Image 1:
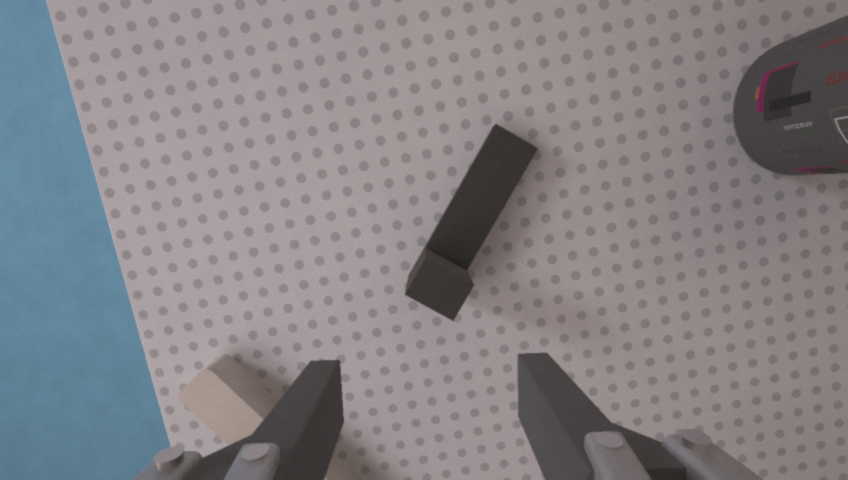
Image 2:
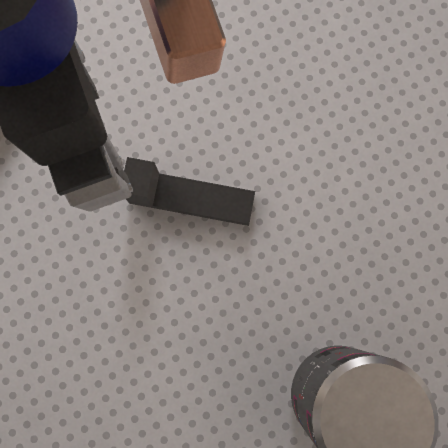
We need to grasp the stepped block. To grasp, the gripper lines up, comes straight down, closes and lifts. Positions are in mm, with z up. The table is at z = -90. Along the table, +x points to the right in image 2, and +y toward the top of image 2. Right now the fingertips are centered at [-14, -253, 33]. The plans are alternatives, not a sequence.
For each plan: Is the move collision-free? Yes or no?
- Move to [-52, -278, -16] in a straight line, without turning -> Yes
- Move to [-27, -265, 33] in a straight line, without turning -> Yes
